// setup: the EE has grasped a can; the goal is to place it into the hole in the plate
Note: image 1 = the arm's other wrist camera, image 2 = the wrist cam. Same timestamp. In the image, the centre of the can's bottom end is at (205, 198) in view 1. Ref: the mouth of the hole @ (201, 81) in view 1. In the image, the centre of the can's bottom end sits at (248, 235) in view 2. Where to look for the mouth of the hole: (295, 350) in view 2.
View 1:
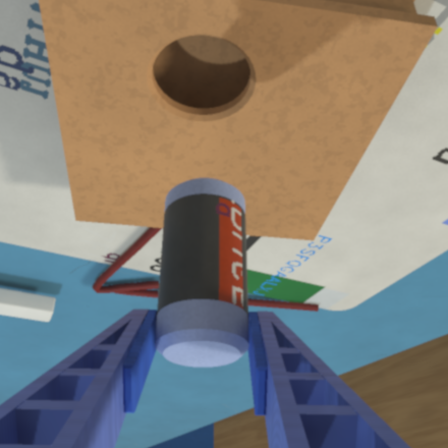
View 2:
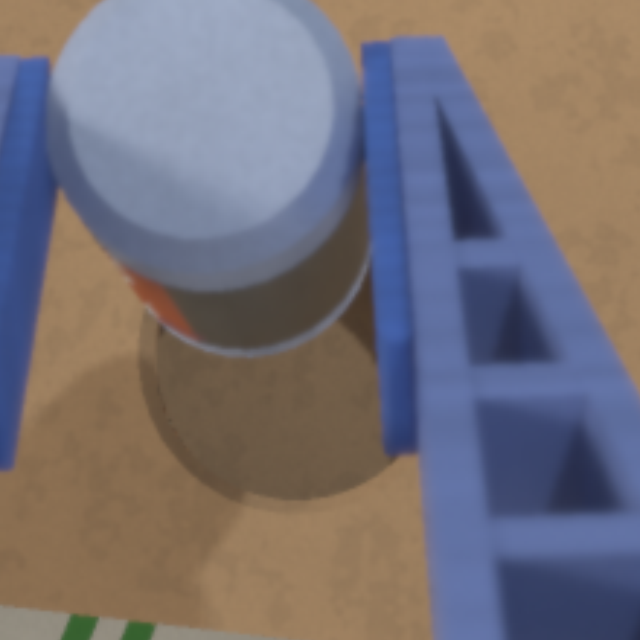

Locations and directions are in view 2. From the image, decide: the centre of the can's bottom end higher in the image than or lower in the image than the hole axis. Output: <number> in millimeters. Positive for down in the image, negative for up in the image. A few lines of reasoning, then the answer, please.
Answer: Leading end at (248, 235), hole at (295, 350)
Gap along the axis ≈ 42.6 mm
Pushed straight in, it lands at (277, 310)
Its miss has a component of 40.3 px up in the image
Scale that way ≈ 9.23 px/mm
Offset = 40.3 / 9.23 = 4.4 mm
Answer: -4.4

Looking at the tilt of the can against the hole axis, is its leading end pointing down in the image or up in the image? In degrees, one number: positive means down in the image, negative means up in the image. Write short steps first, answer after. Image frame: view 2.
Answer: Leading end at (248, 235)
30 mm back along its center line: (220, 159)
If it were straight, that would be at (220, 159)
The difference has a component of 0.0 px down in the image
At about 12.89 px/mm, that's 0.0 / 12.89 = 0.0 mm
Its back end leans asin(0.0 / 30) = 0° that way
Answer: 0

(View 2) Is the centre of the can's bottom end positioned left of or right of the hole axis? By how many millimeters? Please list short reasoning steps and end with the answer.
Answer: Leading end at (248, 235), hole at (295, 350)
Gap along the axis ≈ 42.6 mm
Pushed straight in, it lands at (277, 310)
Its miss has a component of 18.4 px left
Scale that way ≈ 9.18 px/mm
Offset = 18.4 / 9.18 = 2.0 mm
Answer: 2.0 mm left
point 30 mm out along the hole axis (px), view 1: (199, 153)
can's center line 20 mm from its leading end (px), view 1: (204, 259)
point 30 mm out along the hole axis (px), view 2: (279, 306)
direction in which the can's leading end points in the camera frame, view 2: [0.07, 0.31, 0.95]
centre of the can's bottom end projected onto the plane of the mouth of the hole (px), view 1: (207, 92)

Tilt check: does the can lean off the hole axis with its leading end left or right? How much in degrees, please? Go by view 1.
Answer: 0 deg
